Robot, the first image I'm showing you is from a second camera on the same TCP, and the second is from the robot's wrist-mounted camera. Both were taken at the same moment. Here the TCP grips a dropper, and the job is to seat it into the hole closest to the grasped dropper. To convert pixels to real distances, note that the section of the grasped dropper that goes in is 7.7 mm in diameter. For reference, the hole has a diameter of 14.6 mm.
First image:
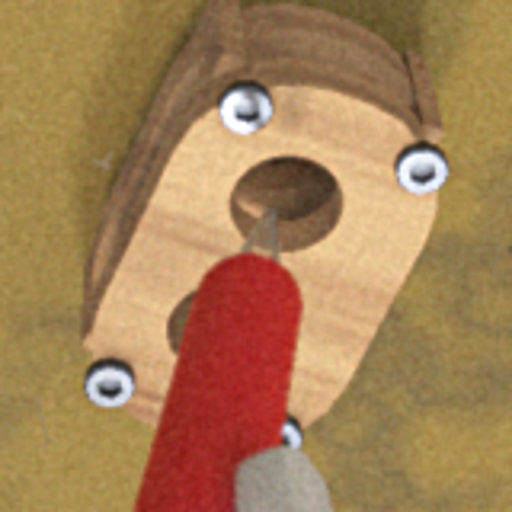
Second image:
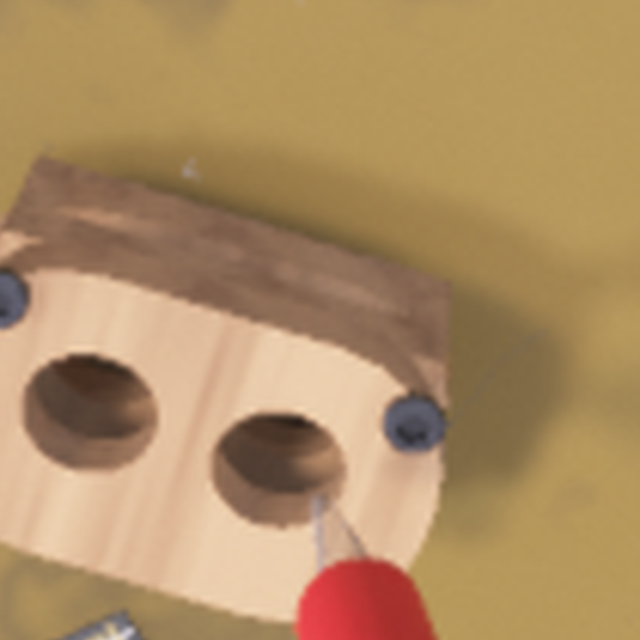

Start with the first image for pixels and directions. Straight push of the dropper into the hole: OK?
Not yet. Tilt the dropper's rear end 7° right and 14° to the far side, pivoting on its leading end. Move the dropper 0.62 cm to the far side. Then push it straight in.
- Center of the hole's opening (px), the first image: (286, 204)
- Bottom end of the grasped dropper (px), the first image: (269, 213)
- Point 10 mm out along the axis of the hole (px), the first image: (292, 250)
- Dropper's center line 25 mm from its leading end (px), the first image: (251, 296)
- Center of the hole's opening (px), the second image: (278, 470)
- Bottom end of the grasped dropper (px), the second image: (322, 499)
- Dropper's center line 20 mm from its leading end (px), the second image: (348, 582)
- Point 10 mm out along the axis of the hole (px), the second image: (268, 522)
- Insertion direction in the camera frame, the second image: [0.02, -0.39, 0.92]
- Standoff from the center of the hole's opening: 1.08 cm
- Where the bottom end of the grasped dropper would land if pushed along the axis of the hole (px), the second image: (331, 443)
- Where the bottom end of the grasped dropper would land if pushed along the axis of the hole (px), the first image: (264, 164)
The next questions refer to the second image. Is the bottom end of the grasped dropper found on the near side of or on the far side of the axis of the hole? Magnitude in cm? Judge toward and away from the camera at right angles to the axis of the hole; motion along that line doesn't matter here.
0.43 cm to the near side
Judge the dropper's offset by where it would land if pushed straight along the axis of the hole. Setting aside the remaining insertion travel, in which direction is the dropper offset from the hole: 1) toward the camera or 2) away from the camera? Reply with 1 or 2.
1
